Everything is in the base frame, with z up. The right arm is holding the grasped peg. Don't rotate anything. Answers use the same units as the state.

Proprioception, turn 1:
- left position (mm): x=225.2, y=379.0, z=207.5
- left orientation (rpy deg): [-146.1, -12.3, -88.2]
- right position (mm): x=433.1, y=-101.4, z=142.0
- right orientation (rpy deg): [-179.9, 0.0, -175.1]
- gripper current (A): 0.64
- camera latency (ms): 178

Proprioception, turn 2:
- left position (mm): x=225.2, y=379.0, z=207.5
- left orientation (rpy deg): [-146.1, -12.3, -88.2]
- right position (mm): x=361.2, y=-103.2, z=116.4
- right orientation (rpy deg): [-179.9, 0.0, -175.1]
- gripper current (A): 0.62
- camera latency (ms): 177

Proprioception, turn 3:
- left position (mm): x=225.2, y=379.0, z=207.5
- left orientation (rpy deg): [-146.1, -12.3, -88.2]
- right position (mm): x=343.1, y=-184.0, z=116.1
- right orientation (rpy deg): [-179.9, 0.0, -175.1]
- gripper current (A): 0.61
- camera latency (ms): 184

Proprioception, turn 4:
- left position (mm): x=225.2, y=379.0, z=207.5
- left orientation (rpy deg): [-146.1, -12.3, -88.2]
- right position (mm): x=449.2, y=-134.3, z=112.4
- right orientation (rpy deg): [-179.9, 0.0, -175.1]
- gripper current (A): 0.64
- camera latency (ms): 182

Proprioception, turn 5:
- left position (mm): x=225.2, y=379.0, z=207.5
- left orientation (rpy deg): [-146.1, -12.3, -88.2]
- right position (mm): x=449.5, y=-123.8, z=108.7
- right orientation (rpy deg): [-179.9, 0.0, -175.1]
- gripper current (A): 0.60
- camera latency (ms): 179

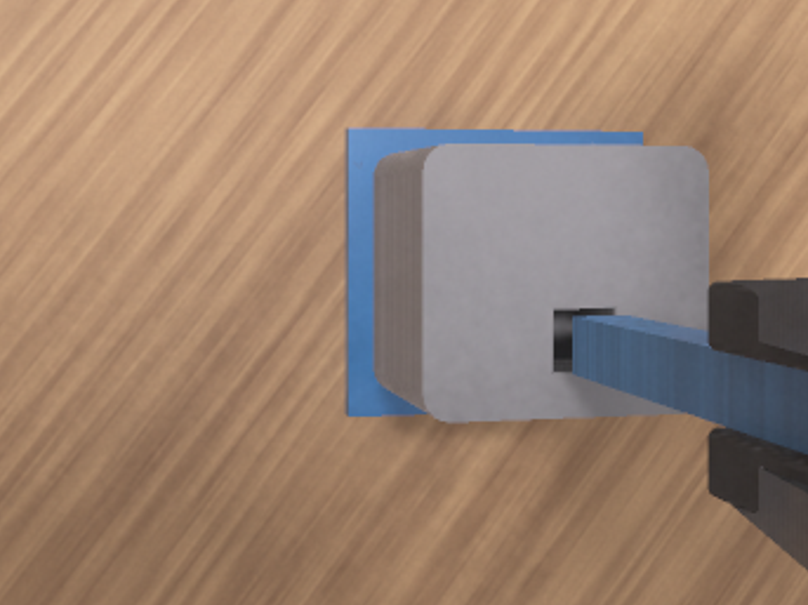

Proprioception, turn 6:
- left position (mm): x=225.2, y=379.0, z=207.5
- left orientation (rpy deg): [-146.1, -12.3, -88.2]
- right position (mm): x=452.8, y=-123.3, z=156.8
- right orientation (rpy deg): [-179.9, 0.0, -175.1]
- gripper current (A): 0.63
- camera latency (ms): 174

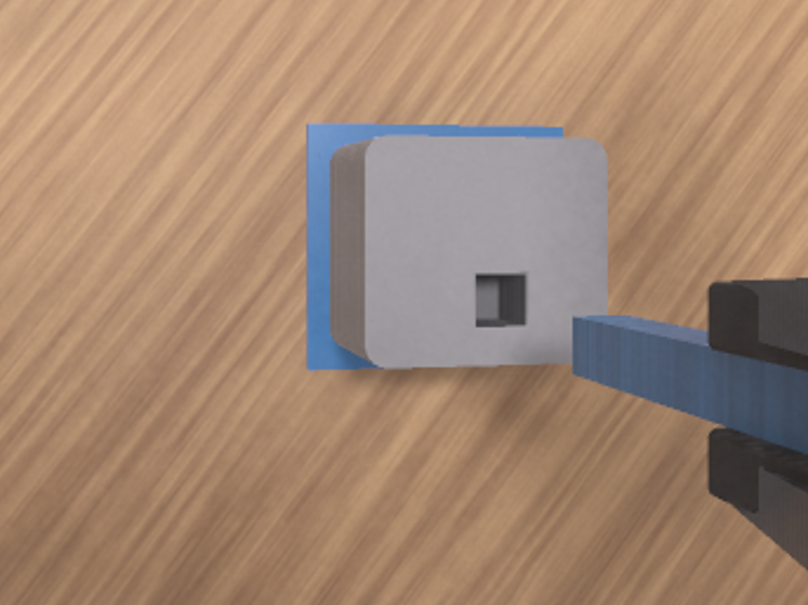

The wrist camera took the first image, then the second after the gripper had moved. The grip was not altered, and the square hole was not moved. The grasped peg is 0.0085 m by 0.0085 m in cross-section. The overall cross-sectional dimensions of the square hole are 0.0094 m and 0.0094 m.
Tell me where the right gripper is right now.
x=452.8, y=-123.3, z=156.8
